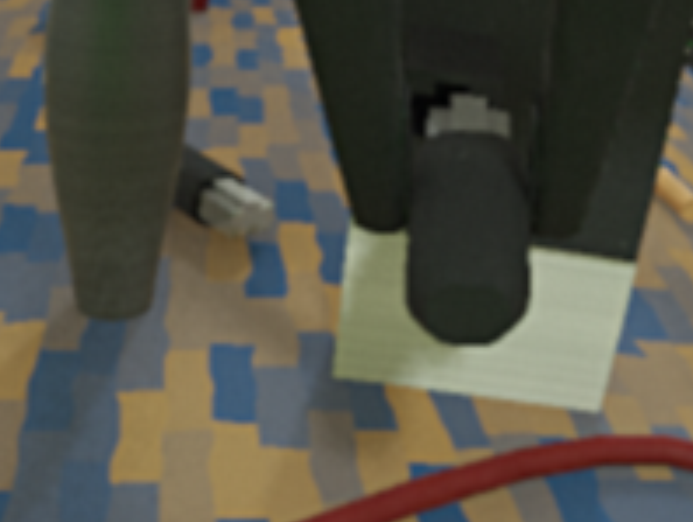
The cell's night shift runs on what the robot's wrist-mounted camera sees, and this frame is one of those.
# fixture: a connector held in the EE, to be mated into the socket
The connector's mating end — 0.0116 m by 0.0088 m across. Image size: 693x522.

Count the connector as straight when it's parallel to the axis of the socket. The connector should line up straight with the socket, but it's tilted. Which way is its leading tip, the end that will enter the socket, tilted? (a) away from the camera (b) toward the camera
b
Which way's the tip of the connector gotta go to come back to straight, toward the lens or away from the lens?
Away
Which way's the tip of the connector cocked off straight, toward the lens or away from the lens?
Toward
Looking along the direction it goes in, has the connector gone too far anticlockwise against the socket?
Yes
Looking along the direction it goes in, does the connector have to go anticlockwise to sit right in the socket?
No
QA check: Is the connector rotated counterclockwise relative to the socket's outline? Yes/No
Yes
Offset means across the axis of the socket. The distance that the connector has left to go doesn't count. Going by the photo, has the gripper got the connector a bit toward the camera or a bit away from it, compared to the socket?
A bit away from the camera, 2 mm.
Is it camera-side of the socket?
No.
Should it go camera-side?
Yes.
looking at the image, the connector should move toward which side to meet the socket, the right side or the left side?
the left side
